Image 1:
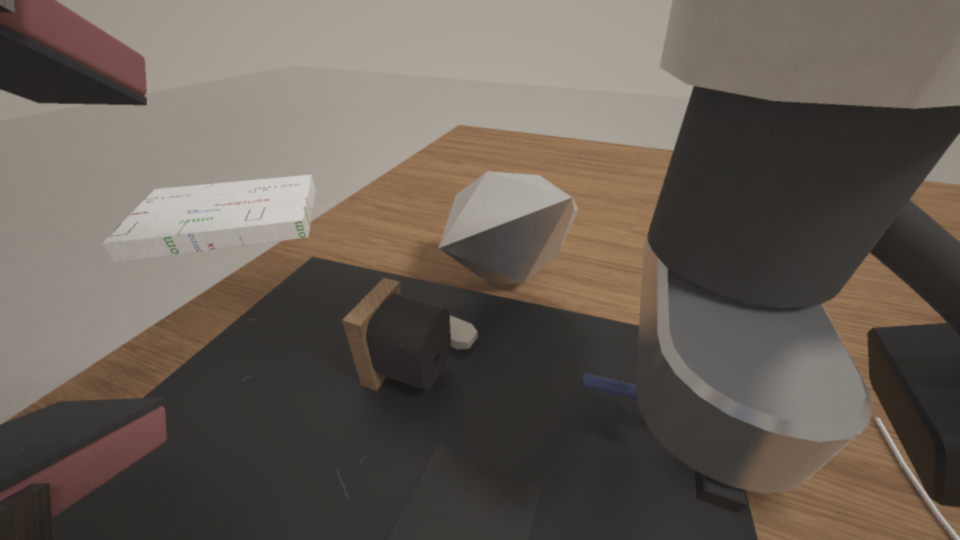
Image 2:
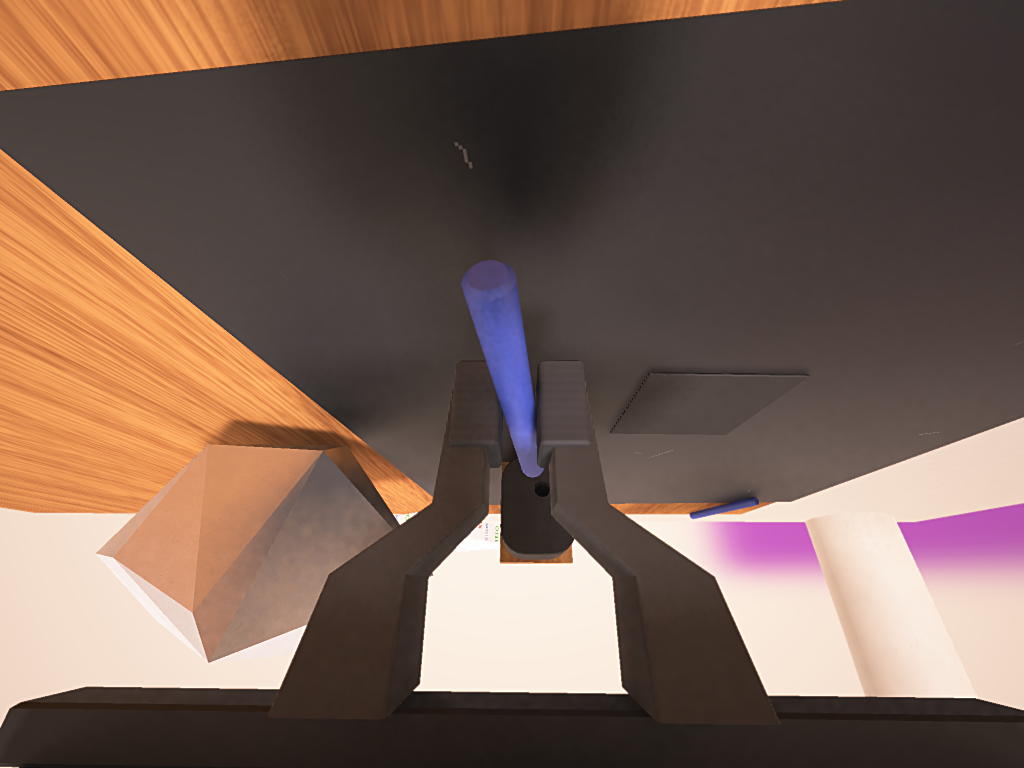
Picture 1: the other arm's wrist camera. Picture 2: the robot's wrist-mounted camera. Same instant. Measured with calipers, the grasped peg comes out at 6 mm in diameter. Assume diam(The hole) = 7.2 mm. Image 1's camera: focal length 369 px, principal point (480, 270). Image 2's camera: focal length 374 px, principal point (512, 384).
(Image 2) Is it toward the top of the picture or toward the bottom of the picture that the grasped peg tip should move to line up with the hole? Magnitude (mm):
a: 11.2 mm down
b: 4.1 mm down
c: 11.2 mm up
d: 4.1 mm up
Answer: c
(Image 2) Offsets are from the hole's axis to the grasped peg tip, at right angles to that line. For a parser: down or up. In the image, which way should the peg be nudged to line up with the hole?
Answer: up
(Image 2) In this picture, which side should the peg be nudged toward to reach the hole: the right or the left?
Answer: It should be nudged toward the right.
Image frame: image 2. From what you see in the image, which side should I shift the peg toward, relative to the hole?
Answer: The right
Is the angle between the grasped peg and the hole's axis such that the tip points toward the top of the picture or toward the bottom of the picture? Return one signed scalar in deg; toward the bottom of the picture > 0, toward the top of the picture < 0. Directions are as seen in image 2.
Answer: 1
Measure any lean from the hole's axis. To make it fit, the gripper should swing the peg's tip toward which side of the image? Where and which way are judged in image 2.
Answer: Left
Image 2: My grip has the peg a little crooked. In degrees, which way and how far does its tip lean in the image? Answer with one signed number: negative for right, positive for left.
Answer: -6°
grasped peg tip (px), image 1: (582, 379)
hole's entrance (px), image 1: (436, 359)
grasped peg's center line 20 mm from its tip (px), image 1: (628, 390)
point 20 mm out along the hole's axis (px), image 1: (471, 371)
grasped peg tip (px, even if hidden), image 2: (532, 466)
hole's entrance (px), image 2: (542, 488)
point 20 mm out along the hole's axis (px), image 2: (544, 477)
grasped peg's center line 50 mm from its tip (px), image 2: (509, 366)
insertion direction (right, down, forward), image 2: [0.02, 0.48, 0.88]
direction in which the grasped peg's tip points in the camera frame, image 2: [0.12, 0.49, 0.86]
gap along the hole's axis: 72.8 mm
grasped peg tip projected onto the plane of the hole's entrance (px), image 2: (527, 514)
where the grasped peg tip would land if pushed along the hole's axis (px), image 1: (440, 336)
